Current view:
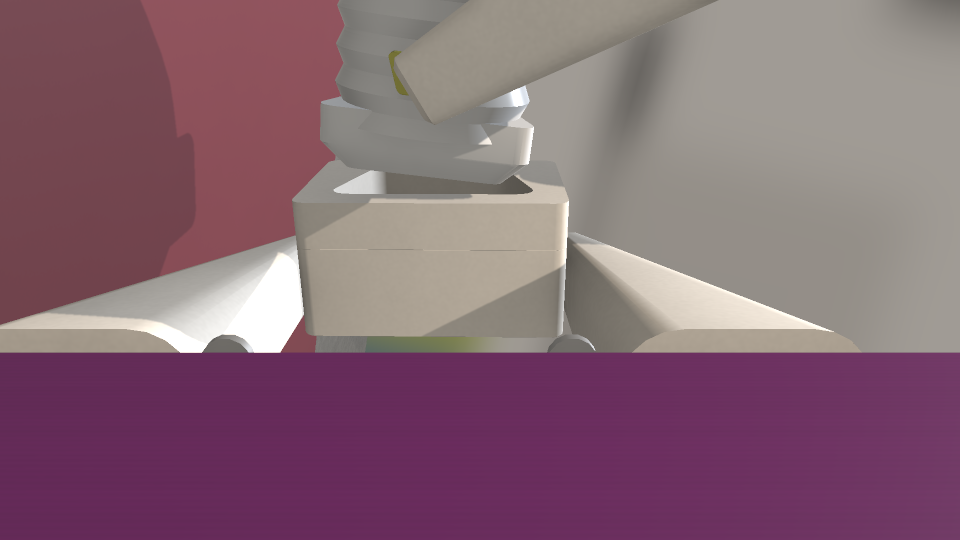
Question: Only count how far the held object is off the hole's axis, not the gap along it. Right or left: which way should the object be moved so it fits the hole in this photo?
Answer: right
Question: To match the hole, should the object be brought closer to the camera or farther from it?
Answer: Farther
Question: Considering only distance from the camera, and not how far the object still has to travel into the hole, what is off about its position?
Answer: It is too close to the camera
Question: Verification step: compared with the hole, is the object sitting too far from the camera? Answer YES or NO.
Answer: NO
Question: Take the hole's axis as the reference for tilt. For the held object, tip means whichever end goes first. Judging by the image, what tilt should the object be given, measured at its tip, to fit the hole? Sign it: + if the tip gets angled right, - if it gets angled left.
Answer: 6°
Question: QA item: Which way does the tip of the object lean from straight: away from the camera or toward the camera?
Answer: The tip leans 2° away from the camera.
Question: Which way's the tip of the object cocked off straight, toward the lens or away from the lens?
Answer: Away
